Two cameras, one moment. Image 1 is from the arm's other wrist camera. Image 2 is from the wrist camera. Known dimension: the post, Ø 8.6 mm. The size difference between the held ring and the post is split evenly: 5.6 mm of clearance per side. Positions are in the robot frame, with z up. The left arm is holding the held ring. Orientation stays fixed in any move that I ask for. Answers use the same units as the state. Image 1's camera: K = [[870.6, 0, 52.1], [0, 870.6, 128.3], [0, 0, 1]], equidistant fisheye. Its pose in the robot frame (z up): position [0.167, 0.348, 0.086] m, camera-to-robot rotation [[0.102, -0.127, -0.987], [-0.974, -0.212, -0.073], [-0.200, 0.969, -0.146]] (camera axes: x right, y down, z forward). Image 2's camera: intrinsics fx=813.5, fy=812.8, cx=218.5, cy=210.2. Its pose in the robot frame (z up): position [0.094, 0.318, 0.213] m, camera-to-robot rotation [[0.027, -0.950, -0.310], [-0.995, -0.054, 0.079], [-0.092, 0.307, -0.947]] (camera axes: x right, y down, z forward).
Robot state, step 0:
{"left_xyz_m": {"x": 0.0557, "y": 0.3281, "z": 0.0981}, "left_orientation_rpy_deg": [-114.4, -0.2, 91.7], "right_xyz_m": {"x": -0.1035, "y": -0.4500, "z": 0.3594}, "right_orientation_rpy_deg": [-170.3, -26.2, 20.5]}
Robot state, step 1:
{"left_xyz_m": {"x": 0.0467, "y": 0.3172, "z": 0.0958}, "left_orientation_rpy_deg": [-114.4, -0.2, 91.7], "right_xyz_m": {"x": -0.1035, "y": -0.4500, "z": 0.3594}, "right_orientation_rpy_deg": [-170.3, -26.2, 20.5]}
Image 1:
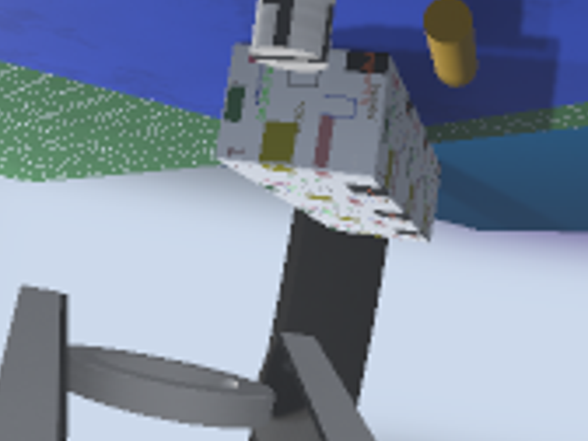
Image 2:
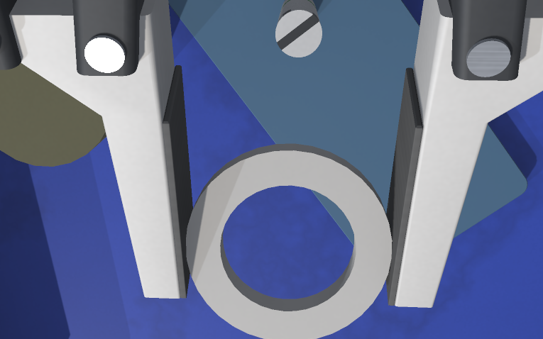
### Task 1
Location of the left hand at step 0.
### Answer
{"x": 0.0557, "y": 0.3281, "z": 0.0981}
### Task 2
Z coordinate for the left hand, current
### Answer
0.0958
